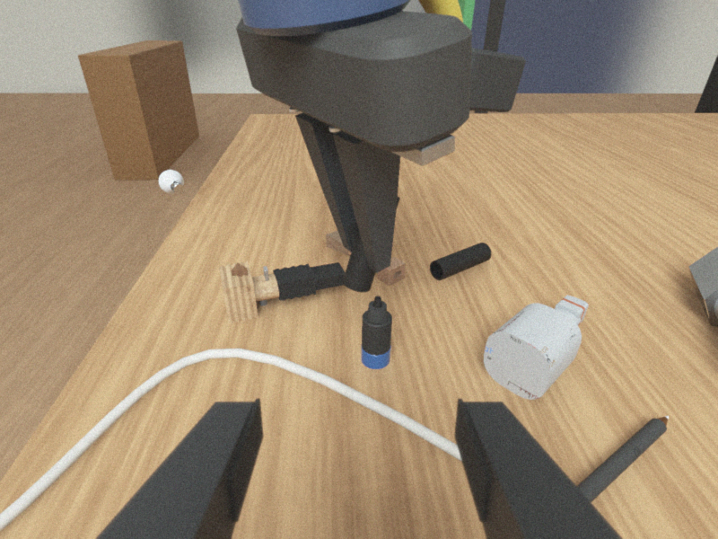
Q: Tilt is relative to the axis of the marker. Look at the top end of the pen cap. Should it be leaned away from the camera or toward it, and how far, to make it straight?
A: Toward the camera, 9 degrees

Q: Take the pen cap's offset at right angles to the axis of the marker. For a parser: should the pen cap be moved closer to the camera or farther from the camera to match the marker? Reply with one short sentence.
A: It should be moved closer to the camera.

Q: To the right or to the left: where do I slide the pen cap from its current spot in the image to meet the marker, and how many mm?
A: To the right, 12.0 mm

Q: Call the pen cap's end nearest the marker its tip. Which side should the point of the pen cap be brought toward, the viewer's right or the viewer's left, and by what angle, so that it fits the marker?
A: The viewer's right, 15°
